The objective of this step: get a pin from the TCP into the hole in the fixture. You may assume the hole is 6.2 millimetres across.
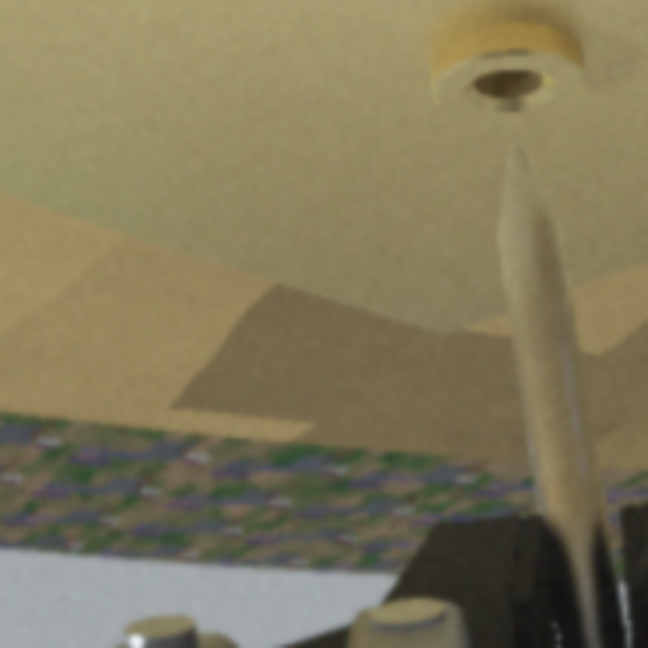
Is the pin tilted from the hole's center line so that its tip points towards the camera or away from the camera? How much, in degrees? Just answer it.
5 degrees towards

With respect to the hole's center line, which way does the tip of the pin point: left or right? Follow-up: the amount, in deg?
4 degrees left

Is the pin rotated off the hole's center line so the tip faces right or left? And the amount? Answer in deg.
4 degrees left
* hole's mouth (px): [509, 91]
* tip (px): [515, 141]
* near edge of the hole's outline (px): [508, 74]
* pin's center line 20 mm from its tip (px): [550, 368]
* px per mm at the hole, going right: 11.5
